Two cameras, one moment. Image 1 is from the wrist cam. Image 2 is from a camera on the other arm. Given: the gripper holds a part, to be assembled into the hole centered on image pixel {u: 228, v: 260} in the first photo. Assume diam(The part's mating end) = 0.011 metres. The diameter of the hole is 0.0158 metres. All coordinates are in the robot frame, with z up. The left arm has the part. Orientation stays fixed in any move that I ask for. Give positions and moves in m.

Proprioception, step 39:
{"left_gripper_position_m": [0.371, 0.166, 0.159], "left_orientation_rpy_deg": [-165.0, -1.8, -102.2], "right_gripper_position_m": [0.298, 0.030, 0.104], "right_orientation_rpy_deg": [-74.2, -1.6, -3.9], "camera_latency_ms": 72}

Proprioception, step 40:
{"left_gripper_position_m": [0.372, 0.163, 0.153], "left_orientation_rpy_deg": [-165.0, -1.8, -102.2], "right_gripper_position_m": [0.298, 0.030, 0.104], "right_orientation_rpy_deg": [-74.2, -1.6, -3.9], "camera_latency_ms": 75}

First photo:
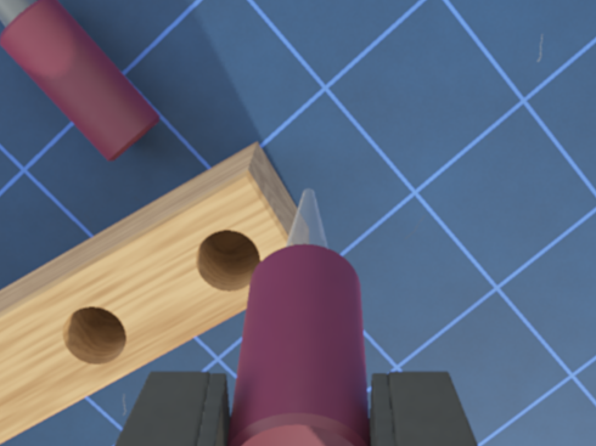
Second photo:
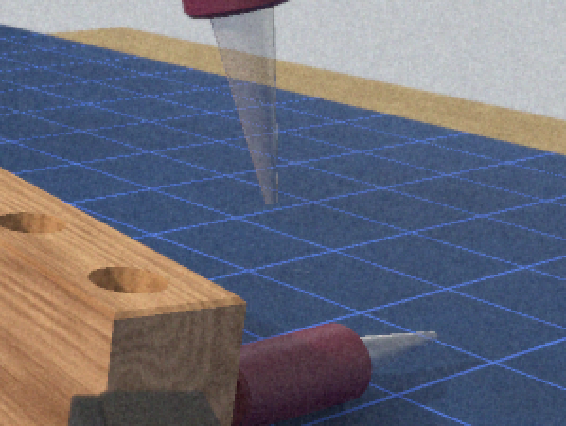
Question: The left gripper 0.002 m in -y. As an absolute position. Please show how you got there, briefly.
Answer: Now at [0.372, 0.163, 0.153]
Move by [0.000, -0.002, 0.000]
x: 0.372 + 0.000 = 0.372
y: 0.163 - 0.002 = 0.161
z: 0.153 + 0.000 = 0.153
Final answer: [0.372, 0.161, 0.153]
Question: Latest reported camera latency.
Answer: 75 ms
